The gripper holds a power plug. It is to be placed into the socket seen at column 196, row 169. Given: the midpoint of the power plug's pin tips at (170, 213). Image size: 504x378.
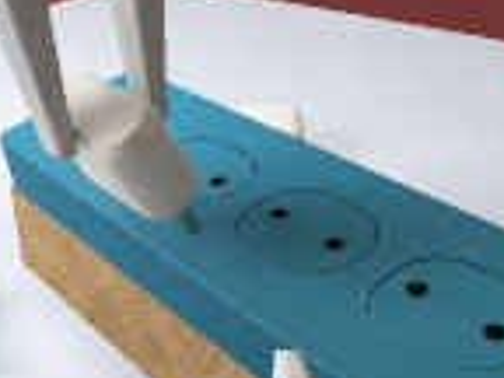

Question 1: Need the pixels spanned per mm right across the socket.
3.6

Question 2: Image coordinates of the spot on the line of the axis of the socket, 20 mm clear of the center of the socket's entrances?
(184, 106)

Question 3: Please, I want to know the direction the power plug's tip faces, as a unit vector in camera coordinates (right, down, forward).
[0.42, 0.58, 0.69]

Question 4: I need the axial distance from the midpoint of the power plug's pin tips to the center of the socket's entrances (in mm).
1.4 mm

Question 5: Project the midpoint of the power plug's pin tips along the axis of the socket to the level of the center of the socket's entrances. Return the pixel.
(171, 218)

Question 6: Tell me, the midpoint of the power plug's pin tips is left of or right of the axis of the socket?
left

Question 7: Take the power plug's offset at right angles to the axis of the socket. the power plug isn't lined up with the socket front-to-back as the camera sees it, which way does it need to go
back, away from the camera

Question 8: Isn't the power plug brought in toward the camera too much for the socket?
Yes

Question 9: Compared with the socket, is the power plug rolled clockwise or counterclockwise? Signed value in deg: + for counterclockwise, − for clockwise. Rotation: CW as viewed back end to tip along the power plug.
1

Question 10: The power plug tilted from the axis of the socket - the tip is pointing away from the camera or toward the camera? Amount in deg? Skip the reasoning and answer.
away, 15°

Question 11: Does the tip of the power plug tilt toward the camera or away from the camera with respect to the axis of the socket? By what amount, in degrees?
away, 15°

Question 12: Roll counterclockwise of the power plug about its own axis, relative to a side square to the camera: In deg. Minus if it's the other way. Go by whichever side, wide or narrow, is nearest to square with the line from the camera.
15
